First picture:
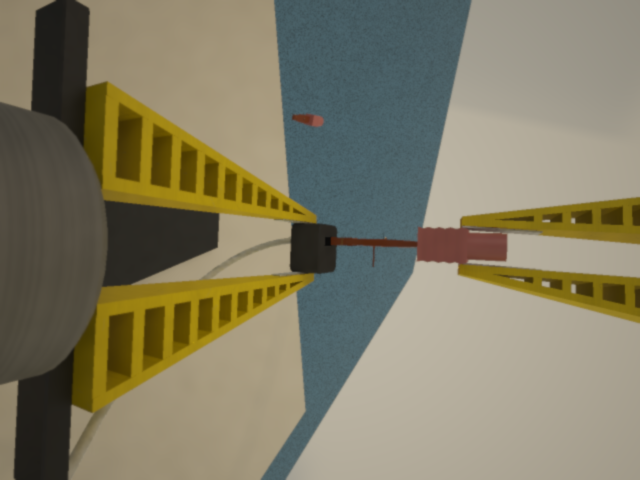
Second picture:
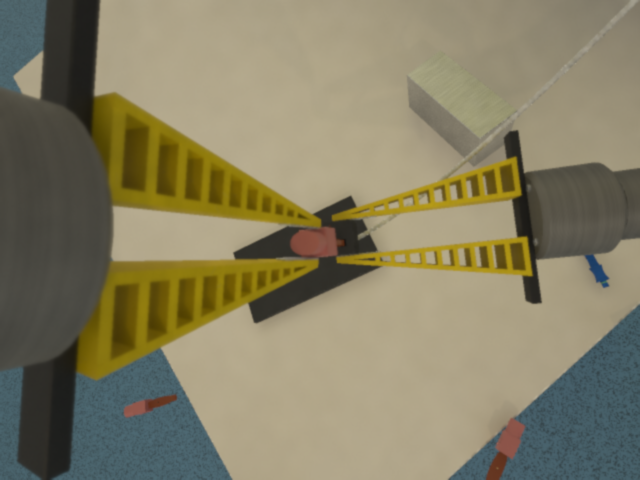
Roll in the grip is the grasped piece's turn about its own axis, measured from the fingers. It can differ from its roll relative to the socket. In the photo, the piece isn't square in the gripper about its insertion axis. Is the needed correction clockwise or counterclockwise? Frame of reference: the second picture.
Clockwise

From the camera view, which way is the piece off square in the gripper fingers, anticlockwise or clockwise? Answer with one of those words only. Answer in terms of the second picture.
anticlockwise

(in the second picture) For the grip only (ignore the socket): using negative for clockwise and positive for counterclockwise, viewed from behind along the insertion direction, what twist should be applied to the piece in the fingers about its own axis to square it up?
-10°
